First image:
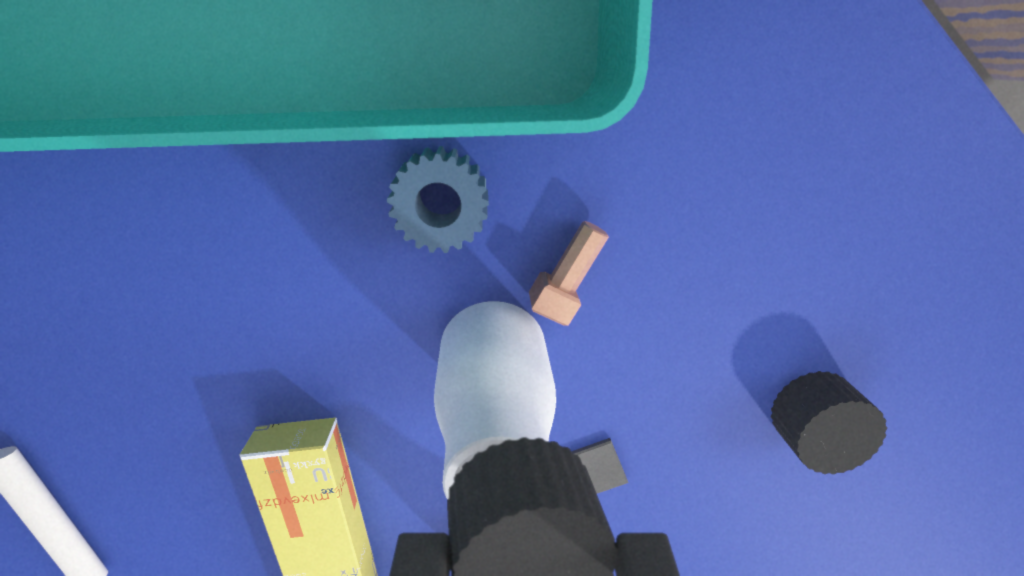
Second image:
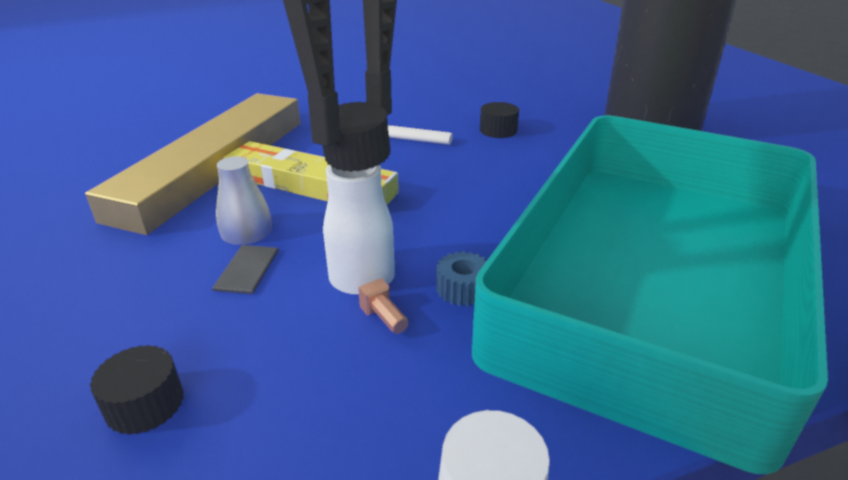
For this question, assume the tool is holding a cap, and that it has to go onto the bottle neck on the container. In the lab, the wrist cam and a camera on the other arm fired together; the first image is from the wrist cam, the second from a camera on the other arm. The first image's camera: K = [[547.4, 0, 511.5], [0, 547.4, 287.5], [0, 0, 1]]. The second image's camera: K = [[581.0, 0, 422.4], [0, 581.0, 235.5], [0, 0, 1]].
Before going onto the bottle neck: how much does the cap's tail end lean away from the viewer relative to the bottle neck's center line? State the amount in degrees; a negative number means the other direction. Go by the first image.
0
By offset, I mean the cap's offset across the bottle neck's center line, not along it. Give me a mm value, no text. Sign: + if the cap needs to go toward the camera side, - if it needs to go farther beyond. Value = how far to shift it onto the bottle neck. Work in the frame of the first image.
-6
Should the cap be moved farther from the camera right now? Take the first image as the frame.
Yes
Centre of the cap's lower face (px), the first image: [519, 496]
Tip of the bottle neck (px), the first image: [498, 483]
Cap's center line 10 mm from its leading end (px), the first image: [528, 535]
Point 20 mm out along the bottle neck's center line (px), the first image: [502, 558]
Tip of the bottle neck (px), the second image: [353, 167]
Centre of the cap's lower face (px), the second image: [357, 153]
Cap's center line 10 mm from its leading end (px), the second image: [354, 133]
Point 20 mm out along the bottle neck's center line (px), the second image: [350, 127]
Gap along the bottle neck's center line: 10 mm
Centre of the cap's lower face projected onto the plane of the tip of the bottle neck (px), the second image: [359, 174]
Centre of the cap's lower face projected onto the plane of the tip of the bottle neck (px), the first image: [516, 462]
